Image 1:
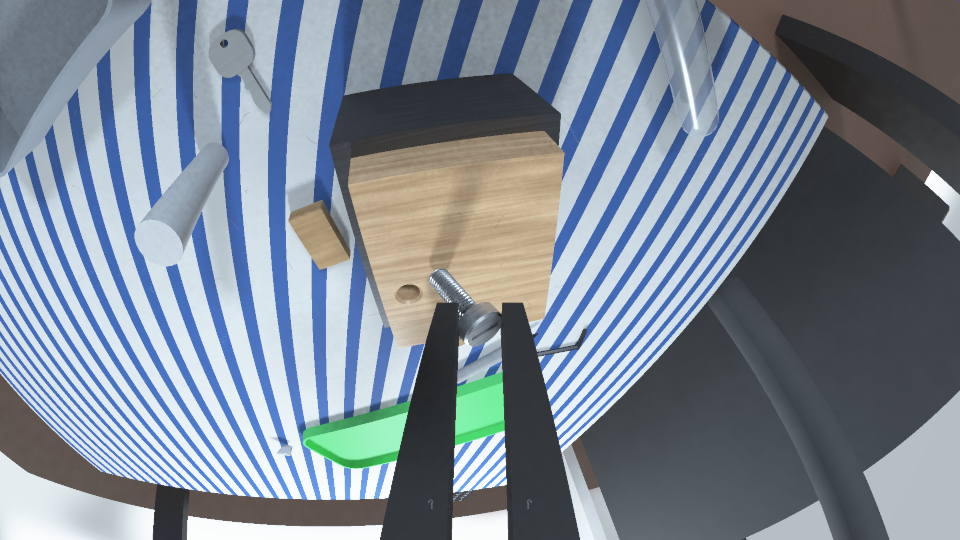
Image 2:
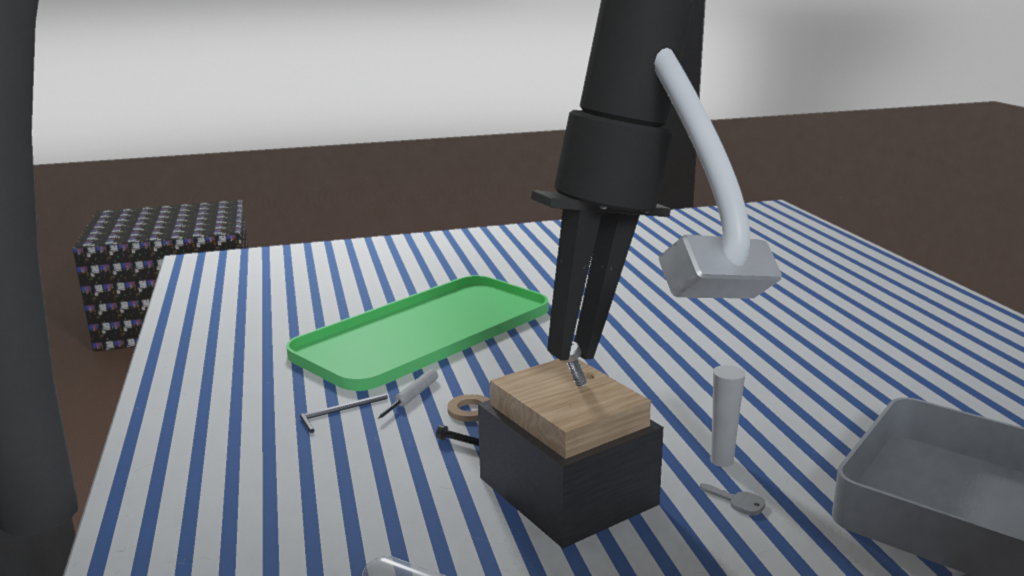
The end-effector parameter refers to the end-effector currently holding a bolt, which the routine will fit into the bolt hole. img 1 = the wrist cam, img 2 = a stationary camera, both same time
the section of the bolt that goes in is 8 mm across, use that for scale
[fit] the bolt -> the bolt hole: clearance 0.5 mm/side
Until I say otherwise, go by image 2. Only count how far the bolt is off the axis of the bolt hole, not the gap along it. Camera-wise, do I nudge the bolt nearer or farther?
farther
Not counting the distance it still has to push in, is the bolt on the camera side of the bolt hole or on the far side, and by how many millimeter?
On the camera side, 14 mm.
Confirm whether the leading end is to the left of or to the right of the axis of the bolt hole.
Left
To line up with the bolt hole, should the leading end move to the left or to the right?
Right
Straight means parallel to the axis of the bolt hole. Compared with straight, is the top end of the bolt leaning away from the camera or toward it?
Toward
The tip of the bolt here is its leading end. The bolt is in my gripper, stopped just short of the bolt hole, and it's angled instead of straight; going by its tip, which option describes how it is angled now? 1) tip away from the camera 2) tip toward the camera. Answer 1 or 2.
1
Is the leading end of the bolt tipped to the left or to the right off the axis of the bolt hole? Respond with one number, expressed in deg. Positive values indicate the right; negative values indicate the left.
18
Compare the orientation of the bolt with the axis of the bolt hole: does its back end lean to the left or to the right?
Left
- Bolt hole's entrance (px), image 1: (408, 294)
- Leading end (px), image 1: (437, 276)
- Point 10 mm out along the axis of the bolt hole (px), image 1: (411, 314)
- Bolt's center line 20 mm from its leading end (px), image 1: (467, 311)
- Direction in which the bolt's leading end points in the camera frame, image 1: [-0.57, -0.58, 0.58]
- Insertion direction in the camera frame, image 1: [-0.23, -0.67, 0.71]
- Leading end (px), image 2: (581, 383)
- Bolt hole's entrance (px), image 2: (587, 375)
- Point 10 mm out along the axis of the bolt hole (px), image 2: (587, 362)
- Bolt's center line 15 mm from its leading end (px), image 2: (574, 366)
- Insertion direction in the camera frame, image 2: [0.01, 0.93, 0.36]
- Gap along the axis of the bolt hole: 1 mm
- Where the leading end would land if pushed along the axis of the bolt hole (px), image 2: (581, 385)
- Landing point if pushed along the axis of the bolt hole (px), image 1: (437, 273)
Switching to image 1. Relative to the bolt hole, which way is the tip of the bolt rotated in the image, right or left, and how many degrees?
Left, 22 degrees
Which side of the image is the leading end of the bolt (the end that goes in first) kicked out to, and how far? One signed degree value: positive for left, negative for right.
22°
